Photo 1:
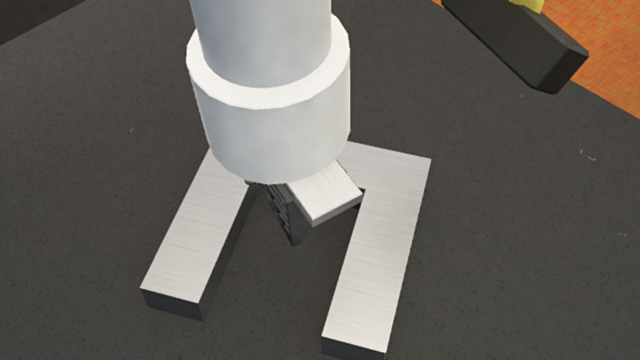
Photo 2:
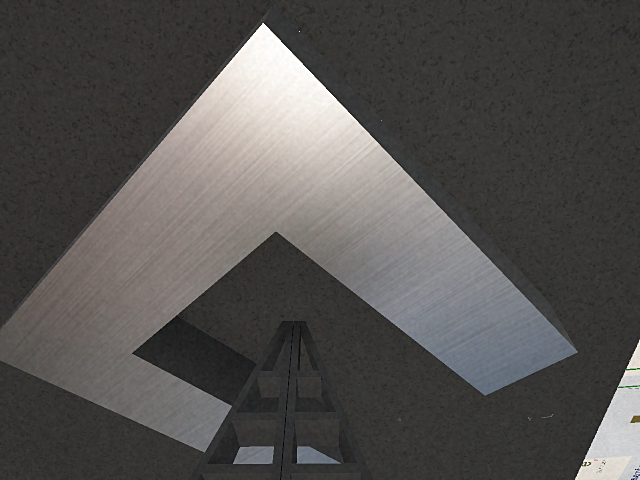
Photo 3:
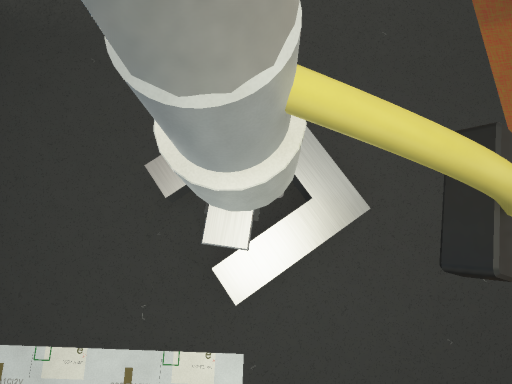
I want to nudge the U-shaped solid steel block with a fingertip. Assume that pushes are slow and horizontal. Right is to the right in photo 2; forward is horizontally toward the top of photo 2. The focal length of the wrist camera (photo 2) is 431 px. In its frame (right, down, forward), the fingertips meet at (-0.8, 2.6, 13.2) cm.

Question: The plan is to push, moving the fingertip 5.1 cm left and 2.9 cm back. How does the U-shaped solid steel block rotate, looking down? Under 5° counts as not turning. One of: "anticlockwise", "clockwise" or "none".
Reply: clockwise

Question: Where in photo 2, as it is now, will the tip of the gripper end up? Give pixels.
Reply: (150, 382)
